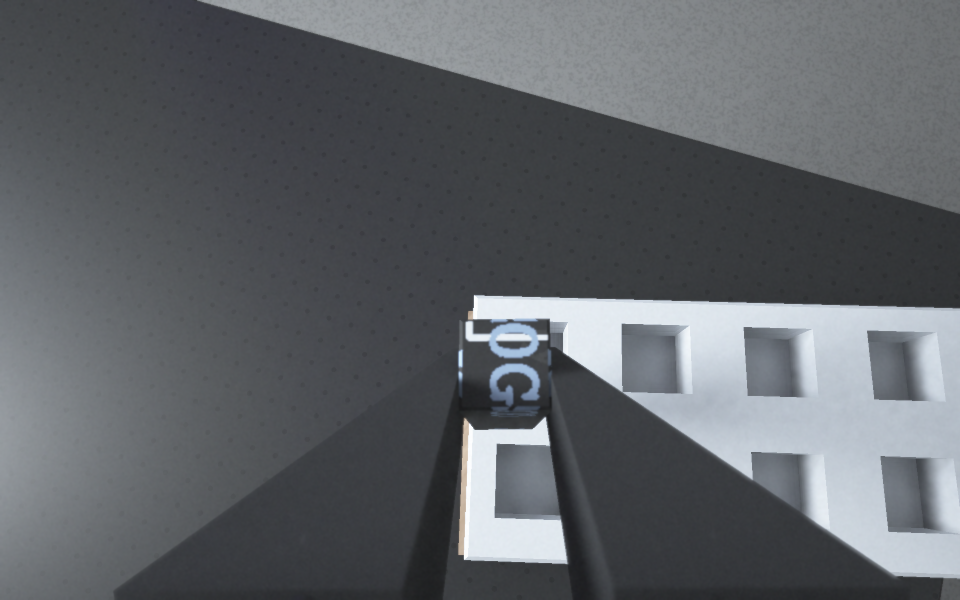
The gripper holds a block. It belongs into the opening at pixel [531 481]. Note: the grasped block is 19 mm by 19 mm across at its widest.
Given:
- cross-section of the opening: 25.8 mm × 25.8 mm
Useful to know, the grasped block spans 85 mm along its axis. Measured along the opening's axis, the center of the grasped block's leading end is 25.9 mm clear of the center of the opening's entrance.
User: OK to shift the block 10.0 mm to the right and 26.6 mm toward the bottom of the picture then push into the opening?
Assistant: Not yet. Turn the block 2° clockwise, as seen from its back end. Then make that move, and push it straight in.
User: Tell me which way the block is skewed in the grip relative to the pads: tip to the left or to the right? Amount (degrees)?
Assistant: 0°
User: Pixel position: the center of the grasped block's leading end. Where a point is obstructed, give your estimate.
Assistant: (503,400)
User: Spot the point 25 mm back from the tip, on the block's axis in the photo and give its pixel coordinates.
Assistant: (503,392)
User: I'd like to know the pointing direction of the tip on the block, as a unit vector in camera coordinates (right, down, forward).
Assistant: [0.01, 0.24, 0.97]
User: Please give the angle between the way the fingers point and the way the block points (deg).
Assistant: 26
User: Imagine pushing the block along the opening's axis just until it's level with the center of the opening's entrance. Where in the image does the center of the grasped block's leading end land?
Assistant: (503,406)
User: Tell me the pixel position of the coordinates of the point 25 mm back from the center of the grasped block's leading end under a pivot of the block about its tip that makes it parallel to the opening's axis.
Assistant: (503,392)
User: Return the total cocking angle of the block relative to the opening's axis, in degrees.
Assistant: 0
